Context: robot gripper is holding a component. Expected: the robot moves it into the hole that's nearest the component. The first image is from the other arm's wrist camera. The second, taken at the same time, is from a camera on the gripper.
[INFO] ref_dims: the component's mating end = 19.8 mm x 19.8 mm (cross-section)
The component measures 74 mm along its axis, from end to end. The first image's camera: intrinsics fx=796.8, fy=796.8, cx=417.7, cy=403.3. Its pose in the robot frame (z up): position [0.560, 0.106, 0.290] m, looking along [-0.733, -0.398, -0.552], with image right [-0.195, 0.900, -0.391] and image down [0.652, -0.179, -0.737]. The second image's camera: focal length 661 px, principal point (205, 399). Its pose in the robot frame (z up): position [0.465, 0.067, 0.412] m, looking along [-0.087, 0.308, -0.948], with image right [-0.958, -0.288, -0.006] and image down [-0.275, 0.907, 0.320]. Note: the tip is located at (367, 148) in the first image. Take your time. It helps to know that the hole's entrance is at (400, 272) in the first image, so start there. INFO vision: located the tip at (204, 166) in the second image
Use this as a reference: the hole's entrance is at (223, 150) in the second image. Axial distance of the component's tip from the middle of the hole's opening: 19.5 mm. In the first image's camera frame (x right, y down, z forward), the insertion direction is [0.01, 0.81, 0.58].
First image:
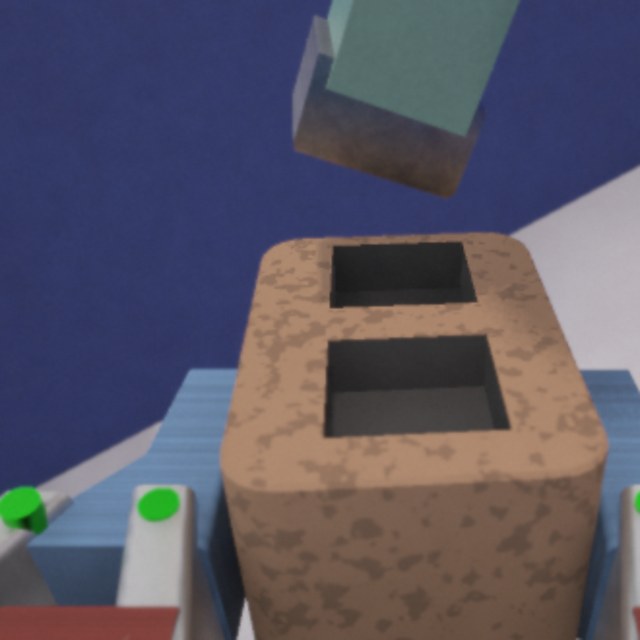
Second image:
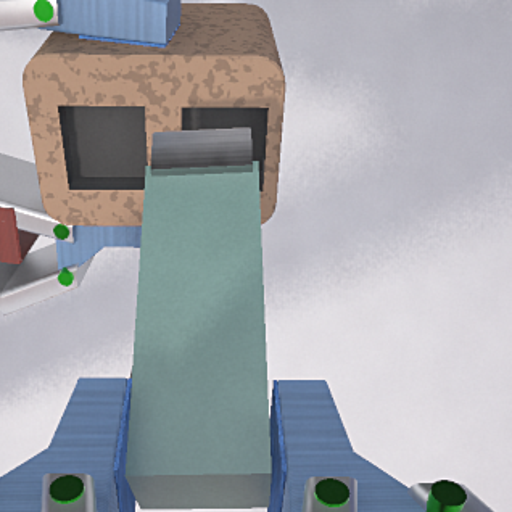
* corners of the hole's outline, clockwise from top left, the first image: (332, 245), (461, 241), (478, 302), (329, 308)
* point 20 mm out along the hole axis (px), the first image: (397, 133)
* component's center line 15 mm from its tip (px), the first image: (407, 27)
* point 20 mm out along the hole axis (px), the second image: (224, 185)
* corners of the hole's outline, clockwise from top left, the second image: (181, 106), (268, 107), (263, 191), (182, 190)
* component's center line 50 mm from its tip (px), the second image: (202, 366)
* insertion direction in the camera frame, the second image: [0.01, -0.66, 0.75]
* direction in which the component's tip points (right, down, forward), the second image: [0.01, -0.88, 0.47]
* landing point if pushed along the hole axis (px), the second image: (205, 133)
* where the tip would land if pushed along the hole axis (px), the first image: (373, 287)
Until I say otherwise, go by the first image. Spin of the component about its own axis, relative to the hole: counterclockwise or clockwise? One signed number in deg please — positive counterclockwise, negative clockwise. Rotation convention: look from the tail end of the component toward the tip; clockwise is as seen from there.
4
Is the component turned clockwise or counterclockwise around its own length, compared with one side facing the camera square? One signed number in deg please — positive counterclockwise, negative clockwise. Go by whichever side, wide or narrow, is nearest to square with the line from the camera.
10
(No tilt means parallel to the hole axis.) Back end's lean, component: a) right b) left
a
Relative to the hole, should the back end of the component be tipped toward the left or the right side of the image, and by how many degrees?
Toward the left side, 21 degrees
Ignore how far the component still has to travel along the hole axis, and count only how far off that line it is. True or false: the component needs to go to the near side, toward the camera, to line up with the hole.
False
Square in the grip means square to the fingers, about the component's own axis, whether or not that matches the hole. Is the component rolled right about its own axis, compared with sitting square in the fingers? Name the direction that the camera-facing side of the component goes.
yes
